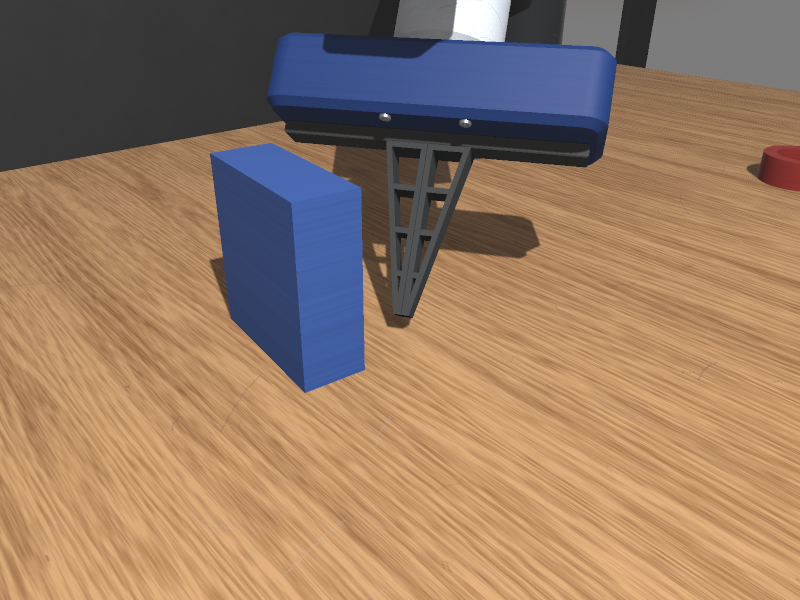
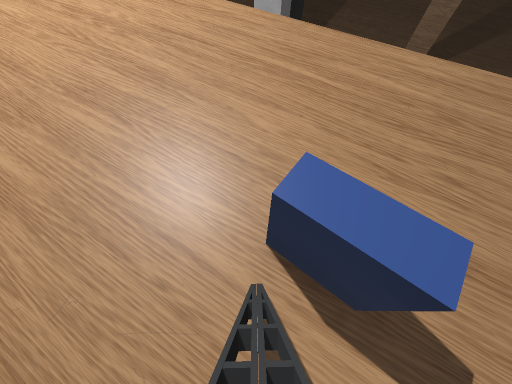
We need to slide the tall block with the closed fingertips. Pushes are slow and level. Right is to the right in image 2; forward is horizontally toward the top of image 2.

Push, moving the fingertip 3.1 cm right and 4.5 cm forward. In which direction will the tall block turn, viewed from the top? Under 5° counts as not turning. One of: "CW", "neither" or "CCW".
CW
